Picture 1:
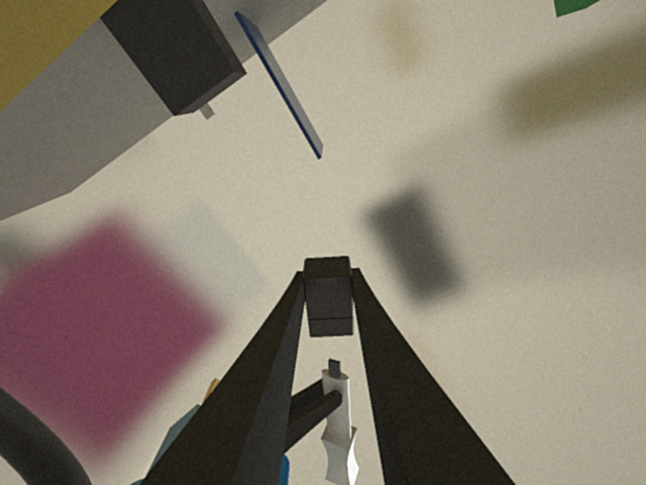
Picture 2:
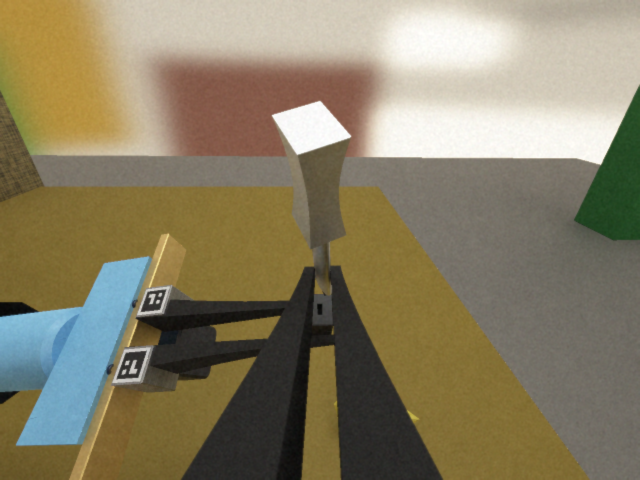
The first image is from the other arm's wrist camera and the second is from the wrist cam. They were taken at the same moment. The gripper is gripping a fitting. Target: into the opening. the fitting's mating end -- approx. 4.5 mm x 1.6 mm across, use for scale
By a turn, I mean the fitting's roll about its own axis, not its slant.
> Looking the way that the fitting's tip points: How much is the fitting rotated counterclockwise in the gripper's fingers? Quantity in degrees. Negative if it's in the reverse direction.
23
